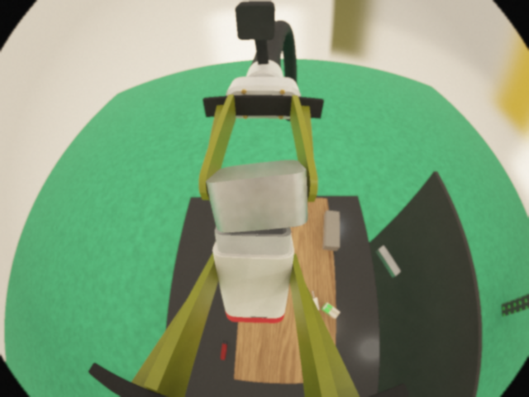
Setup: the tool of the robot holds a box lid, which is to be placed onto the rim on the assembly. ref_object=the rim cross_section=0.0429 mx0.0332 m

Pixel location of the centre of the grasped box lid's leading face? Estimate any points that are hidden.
[262, 213]
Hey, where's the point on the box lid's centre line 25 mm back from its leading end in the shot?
[256, 171]
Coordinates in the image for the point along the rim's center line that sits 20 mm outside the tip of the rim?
[253, 189]
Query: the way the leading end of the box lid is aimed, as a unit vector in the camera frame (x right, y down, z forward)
[0.11, 0.92, 0.37]
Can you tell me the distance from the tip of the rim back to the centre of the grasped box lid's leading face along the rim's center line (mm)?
6 mm
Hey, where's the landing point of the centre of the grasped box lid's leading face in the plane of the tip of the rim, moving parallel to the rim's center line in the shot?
[262, 221]
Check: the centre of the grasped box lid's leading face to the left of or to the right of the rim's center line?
Right
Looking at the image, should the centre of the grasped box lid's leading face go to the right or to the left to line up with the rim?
Left
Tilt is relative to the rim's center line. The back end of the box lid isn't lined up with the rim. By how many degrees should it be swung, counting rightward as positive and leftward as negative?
+7°
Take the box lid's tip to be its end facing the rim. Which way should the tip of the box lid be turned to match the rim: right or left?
Left
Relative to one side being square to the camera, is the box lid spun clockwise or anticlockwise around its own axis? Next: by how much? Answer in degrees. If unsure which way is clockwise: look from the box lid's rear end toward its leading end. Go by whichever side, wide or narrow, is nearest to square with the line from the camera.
Clockwise, 5 degrees
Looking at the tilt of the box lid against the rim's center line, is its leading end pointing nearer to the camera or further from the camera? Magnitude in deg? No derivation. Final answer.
Nearer, 4 degrees
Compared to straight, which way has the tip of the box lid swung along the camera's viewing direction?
Toward the camera
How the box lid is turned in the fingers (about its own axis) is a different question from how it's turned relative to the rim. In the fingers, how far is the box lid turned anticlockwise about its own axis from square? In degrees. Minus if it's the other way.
0
